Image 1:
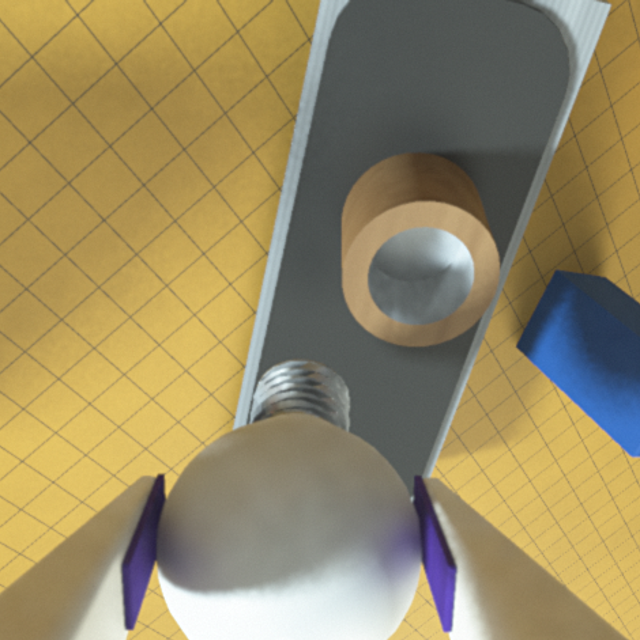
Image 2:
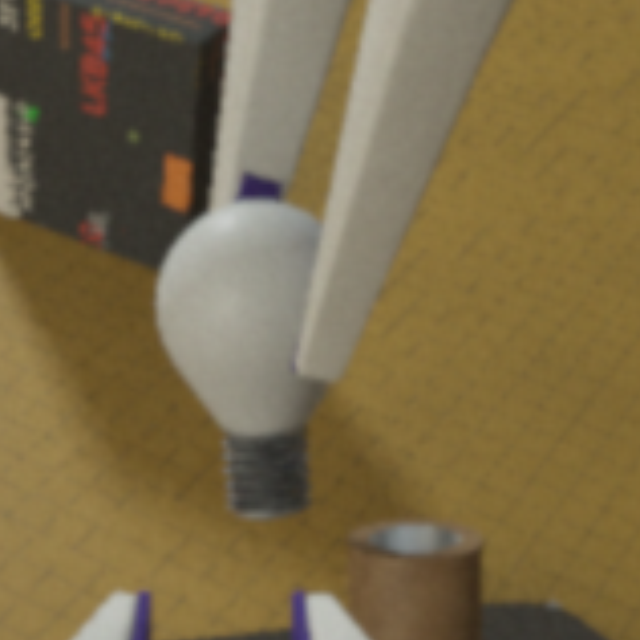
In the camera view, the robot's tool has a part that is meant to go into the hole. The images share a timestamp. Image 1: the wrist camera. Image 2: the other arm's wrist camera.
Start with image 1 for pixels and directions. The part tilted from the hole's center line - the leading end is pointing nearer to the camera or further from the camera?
Nearer

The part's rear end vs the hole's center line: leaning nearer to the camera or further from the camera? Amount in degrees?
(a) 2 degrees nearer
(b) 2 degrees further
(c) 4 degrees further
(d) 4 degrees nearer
b

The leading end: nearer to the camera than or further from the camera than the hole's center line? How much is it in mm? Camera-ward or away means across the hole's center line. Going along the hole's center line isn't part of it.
19.3 mm further

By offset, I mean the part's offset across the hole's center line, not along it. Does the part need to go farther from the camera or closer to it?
Closer to the camera, by 19.3 mm.
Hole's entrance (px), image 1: [420, 277]
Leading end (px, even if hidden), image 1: [301, 397]
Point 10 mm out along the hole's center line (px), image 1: [424, 305]
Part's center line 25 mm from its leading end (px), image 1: [294, 487]
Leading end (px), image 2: [270, 508]
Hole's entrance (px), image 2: [414, 538]
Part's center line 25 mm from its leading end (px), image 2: [262, 381]
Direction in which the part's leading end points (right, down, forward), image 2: [0.07, 0.94, 0.33]
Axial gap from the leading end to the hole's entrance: 4.7 mm
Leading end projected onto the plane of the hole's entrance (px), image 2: [271, 531]
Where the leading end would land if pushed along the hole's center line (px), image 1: [302, 383]

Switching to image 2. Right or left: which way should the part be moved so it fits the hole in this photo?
right

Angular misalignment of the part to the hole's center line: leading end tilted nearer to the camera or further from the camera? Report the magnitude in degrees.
0 degrees
